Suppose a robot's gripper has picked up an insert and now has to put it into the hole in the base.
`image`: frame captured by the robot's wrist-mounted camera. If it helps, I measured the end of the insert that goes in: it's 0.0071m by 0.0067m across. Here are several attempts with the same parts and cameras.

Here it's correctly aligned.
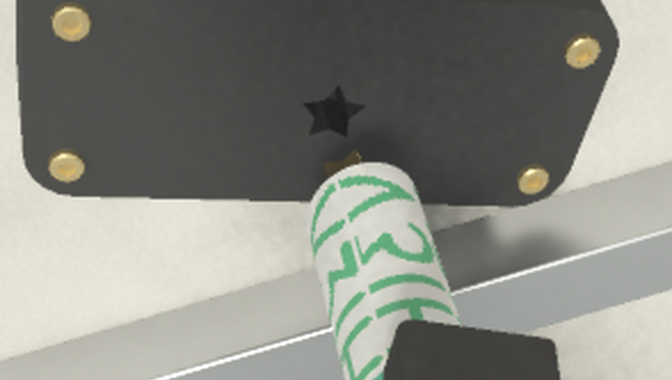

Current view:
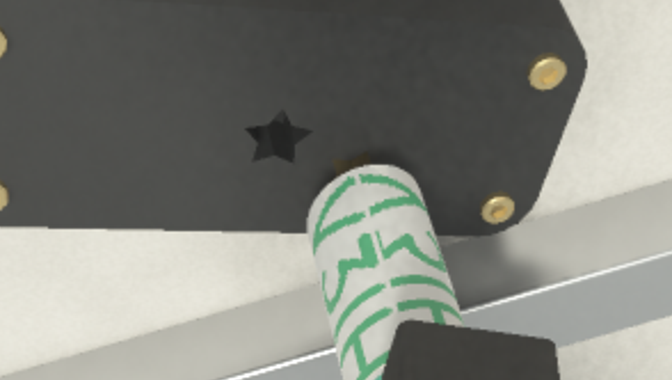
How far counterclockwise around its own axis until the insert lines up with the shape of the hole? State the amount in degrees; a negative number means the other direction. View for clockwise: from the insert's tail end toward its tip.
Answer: 18
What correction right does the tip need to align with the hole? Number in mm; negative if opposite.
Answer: -7.7
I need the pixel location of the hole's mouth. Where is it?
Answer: (277, 138)
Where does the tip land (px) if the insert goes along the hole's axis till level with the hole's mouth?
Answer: (351, 172)

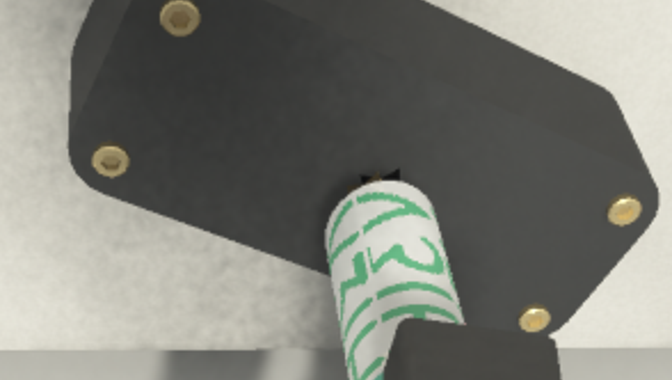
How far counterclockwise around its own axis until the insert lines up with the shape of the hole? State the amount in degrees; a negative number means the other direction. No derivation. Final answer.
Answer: -19
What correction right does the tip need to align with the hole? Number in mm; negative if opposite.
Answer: 1.3
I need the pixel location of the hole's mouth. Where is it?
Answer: (382, 193)
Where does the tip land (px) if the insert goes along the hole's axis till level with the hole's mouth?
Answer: (369, 184)

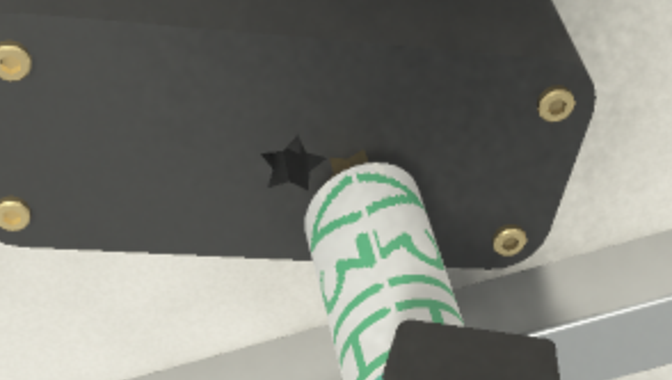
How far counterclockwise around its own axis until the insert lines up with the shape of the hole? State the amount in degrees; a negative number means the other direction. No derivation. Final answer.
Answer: 17
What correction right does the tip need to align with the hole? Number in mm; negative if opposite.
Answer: -6.7
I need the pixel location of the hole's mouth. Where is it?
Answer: (292, 165)
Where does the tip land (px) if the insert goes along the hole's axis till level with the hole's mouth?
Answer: (349, 169)

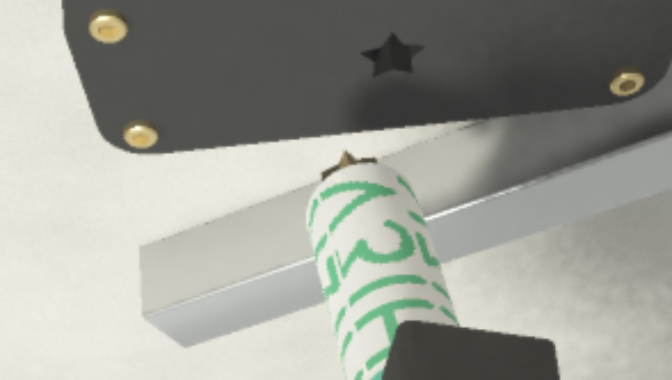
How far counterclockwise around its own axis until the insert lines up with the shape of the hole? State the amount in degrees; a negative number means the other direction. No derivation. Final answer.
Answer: -6
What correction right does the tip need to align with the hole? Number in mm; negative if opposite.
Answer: 7.1
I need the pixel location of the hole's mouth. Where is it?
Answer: (392, 56)
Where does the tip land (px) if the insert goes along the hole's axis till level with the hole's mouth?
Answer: (339, 80)

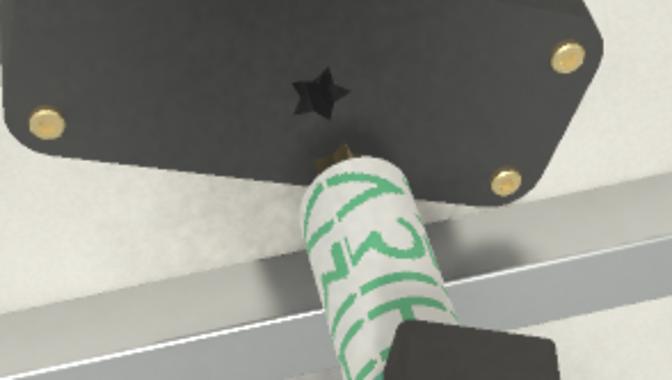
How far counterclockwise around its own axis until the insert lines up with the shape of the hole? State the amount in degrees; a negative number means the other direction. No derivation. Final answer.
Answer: -12
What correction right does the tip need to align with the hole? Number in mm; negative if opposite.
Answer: -0.2
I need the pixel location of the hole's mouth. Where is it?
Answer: (319, 95)
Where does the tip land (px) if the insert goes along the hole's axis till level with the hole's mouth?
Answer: (320, 96)

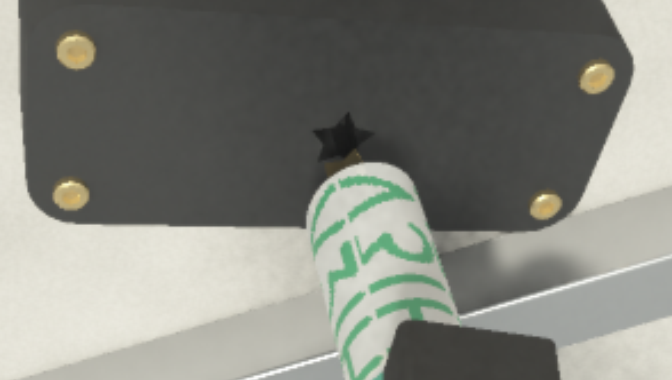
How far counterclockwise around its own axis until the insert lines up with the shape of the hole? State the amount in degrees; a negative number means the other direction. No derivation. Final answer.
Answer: 0
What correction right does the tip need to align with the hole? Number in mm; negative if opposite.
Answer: 0.2
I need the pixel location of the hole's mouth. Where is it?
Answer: (341, 140)
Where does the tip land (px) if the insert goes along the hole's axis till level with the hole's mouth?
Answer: (340, 140)

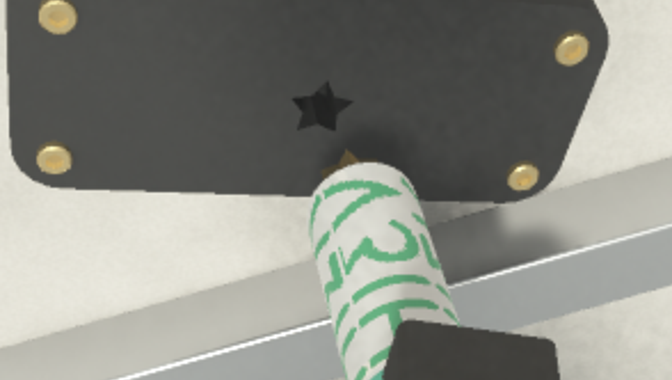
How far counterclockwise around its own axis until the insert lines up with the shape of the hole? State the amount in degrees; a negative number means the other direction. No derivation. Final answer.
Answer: -17
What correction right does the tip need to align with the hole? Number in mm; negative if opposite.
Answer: -1.5
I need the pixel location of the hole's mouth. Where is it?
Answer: (320, 108)
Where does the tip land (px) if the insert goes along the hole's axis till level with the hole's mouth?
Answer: (333, 109)
